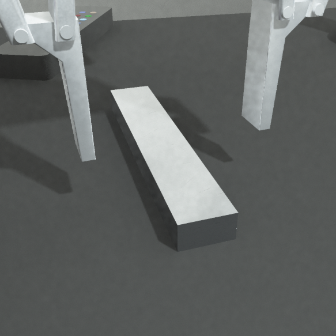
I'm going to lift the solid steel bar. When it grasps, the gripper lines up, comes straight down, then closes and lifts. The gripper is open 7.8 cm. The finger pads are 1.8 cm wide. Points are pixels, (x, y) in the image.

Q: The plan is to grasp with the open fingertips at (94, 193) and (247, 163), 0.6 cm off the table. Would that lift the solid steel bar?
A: Yes.
